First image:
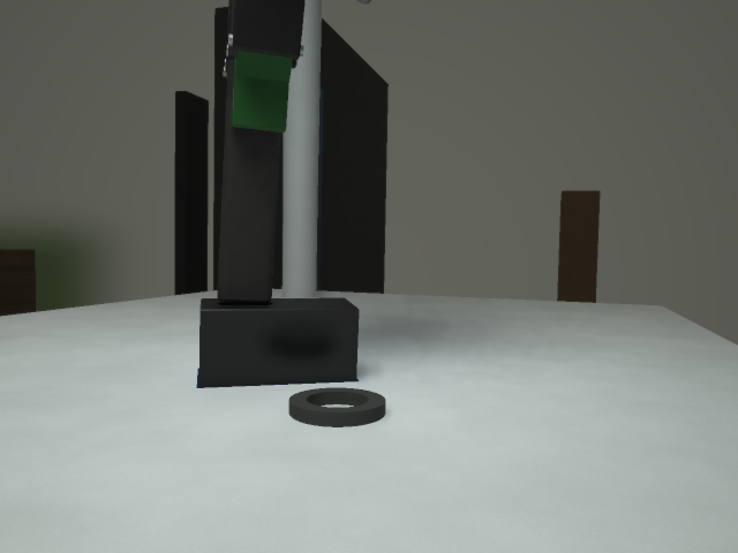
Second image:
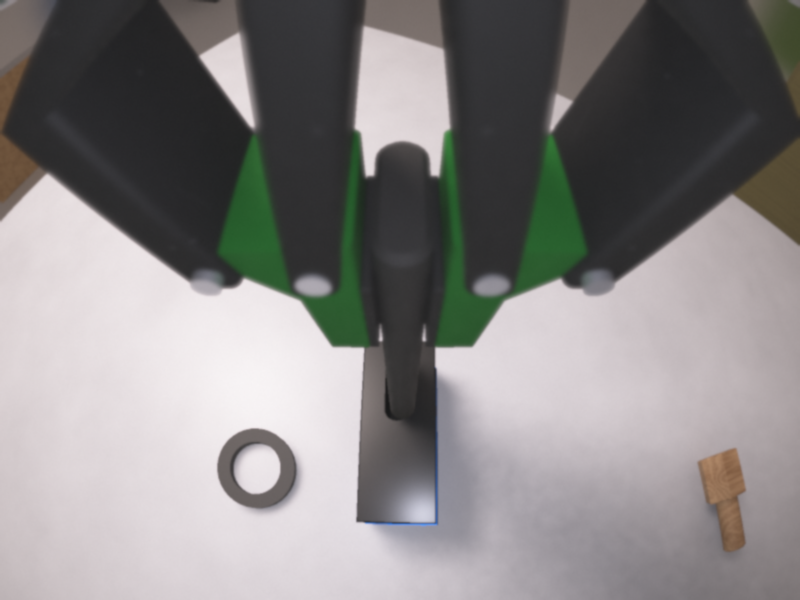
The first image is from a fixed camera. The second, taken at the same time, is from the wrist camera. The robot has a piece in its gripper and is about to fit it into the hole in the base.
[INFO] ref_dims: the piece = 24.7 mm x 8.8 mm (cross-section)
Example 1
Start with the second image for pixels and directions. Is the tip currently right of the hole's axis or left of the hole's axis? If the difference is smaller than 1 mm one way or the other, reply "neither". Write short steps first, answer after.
Tip at (402, 387), hole at (397, 388)
Gap along the axis ≈ 0.7 mm
Pushed straight in, it lands at (402, 387)
Its miss has a component of 5.5 px right
Scale that way ≈ 2.66 px/mm
Offset = 5.5 / 2.66 = 2.1 mm
Final answer: Right
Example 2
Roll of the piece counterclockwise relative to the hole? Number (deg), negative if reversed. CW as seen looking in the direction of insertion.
1
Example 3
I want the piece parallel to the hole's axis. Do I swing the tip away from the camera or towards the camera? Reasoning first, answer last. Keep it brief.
If it were straight, the piece would be seen about 18° from end-on
It's seen about 15° from end-on
Its back end leans 18 - 15 = 3° towards the camera, so its tip points away from the camera
Final answer: Towards
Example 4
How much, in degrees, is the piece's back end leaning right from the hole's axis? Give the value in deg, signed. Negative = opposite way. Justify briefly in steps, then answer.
Tip at (402, 387)
50 mm back along its center line: (402, 337)
If it were straight, that would be at (393, 331)
The difference has a component of 7.5 px right
At about 3.77 px/mm, that's 7.5 / 3.77 = 2.0 mm
Its back end leans asin(2.0 / 50) = 2° that way, so its tip points left
Final answer: 2
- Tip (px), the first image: (244, 301)
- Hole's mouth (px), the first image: (245, 303)
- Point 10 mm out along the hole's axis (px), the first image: (245, 281)
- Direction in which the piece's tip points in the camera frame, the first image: [-0.06, 1.00, 0.07]
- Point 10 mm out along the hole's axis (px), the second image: (395, 380)
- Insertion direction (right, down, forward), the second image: [0.05, 0.48, 0.88]
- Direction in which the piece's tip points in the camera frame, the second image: [0.00, 0.44, 0.90]
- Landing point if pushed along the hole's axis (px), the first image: (244, 302)
